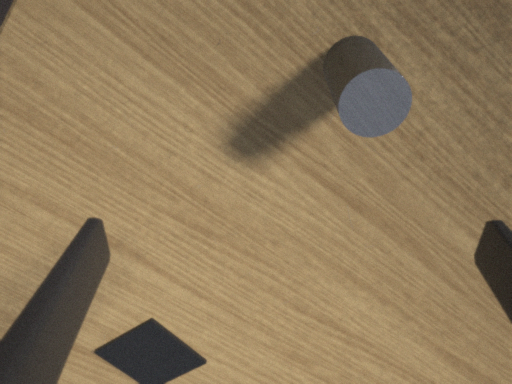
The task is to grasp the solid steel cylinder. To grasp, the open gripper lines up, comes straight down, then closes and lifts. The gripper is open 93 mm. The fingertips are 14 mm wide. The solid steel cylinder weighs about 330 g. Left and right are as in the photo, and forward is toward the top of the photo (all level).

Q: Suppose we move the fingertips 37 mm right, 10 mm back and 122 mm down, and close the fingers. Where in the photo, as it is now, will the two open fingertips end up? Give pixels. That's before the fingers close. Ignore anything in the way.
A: [257, 97] and [444, 98]

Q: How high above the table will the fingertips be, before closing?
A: 26 mm

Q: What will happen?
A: It's held firmly, and lifts cleanly.

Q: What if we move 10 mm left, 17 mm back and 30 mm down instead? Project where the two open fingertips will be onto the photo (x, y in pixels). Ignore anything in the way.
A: [114, 220] and [396, 221]
